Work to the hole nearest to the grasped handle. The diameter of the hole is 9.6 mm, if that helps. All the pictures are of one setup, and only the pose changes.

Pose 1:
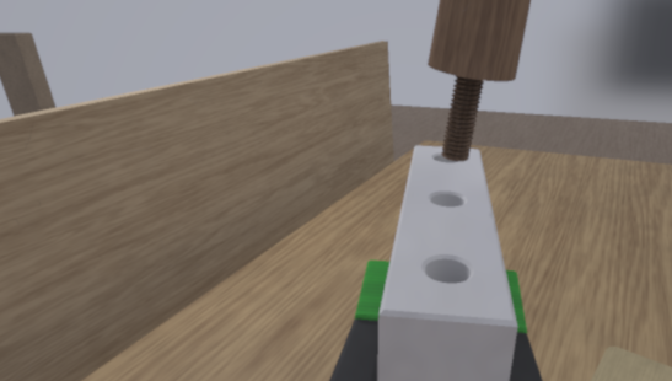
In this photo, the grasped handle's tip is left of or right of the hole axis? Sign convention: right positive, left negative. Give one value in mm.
+1.1
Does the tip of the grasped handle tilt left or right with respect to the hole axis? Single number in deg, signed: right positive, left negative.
-6
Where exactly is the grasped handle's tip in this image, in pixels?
(454, 156)
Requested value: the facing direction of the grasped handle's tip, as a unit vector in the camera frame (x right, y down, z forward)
[-0.13, 0.90, 0.41]

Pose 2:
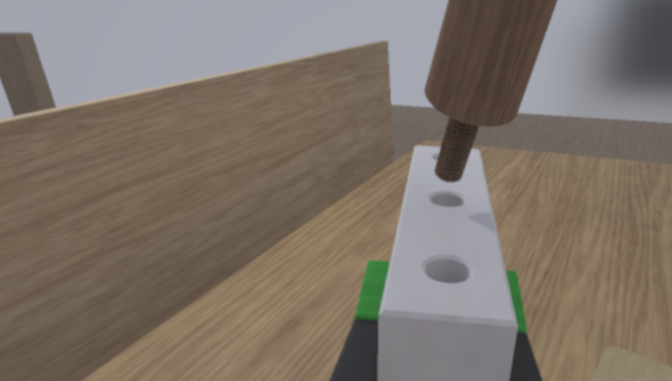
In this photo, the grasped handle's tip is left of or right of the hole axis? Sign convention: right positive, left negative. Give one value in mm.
-0.4
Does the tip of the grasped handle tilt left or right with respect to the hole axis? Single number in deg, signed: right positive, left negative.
-10
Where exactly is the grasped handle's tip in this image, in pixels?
(448, 173)
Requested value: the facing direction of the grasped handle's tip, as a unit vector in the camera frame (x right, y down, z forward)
[-0.17, 0.73, 0.66]

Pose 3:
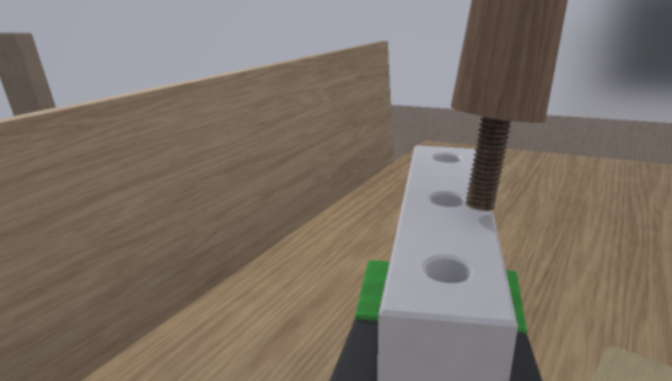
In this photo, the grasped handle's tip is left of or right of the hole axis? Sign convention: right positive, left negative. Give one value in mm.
+8.7
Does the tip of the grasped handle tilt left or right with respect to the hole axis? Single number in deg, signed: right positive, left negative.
-5
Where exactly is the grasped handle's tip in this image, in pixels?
(479, 206)
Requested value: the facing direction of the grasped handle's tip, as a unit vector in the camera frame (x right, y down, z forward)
[-0.13, 0.95, 0.28]

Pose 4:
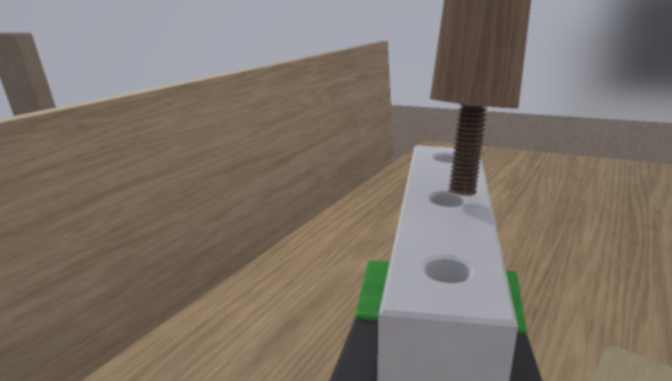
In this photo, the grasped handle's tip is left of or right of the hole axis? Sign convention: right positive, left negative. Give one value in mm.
+3.8
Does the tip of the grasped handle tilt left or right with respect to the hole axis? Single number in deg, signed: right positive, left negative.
-2
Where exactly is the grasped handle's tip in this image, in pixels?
(462, 192)
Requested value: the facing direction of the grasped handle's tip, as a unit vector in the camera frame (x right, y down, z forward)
[-0.10, 0.97, 0.24]

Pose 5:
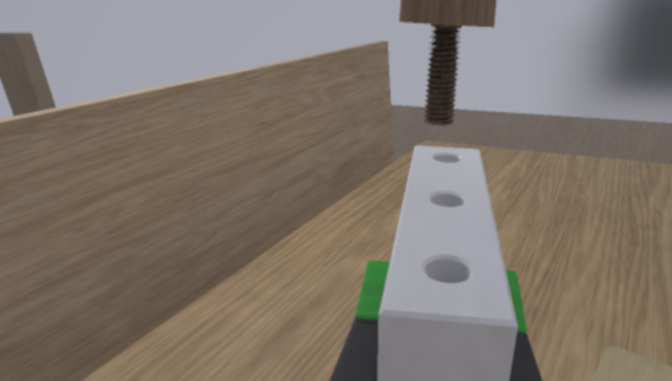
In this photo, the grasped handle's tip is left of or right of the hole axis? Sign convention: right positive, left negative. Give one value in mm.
-3.8
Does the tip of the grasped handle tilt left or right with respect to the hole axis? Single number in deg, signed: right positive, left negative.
-1
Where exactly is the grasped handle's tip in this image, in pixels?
(438, 122)
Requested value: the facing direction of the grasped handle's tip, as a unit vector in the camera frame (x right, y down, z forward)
[-0.05, 0.94, 0.34]

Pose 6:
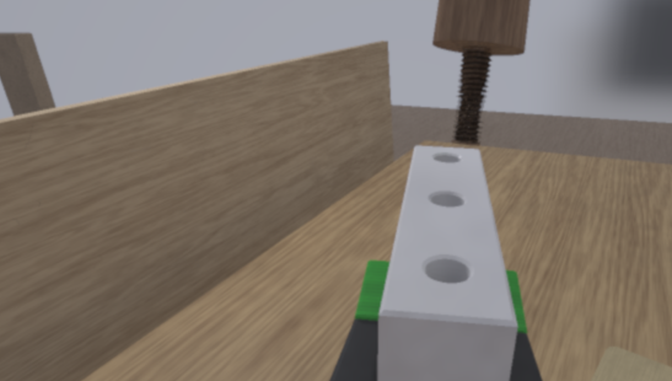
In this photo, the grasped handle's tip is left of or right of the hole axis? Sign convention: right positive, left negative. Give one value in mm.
+3.6
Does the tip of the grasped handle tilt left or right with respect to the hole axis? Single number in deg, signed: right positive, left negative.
-2
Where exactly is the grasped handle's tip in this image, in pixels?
(465, 144)
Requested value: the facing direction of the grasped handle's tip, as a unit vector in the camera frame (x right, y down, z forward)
[-0.11, 0.98, 0.16]

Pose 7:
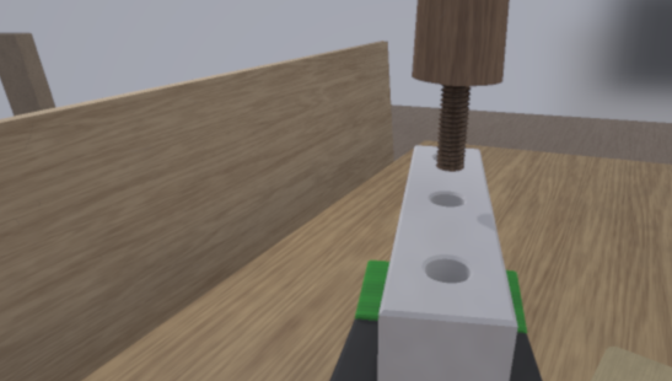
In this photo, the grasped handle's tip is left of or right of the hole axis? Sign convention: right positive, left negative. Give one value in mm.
0.0
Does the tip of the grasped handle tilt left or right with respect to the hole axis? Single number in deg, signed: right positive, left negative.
0
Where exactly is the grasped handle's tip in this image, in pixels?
(449, 167)
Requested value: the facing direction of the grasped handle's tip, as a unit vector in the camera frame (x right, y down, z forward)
[-0.04, 0.92, 0.38]
